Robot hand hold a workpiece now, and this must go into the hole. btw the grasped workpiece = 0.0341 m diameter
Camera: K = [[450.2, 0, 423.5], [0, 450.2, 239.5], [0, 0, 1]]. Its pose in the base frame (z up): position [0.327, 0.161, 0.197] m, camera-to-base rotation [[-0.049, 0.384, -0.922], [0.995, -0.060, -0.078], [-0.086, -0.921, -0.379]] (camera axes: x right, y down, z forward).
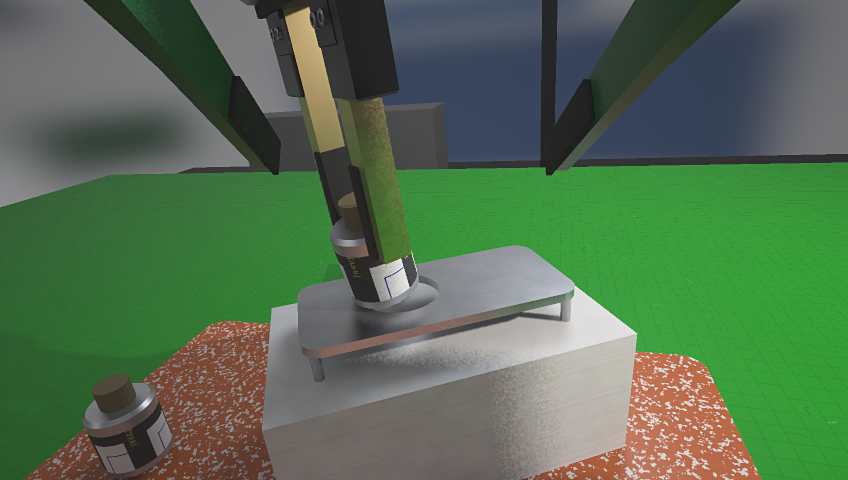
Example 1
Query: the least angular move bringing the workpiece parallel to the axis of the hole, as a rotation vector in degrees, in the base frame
[-7, -9, 0]

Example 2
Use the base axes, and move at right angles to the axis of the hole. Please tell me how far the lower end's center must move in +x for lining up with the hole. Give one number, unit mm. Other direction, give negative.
-1.4

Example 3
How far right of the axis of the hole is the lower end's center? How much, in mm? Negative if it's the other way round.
-7.2

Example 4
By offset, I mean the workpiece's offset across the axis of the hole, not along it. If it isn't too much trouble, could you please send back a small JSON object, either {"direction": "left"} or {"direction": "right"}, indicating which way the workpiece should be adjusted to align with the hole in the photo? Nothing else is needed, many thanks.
{"direction": "right"}

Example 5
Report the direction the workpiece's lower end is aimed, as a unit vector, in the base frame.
[-0.16, 0.12, -0.98]

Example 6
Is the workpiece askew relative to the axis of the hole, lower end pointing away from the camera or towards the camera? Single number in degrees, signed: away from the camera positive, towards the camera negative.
8

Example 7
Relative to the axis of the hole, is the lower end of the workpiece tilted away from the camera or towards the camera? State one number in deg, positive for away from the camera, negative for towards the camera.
8

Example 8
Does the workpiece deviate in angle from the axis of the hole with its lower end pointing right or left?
right

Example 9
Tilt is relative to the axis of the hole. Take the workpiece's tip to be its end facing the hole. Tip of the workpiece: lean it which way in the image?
Left
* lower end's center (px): [386, 288]
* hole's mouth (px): [401, 292]
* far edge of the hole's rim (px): [398, 275]
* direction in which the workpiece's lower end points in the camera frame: [0.21, 0.84, 0.51]
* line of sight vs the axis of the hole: 61°
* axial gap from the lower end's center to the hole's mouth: 3.1 mm
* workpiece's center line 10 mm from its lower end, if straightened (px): [383, 270]
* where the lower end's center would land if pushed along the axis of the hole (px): [386, 294]
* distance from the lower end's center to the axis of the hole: 7.2 mm
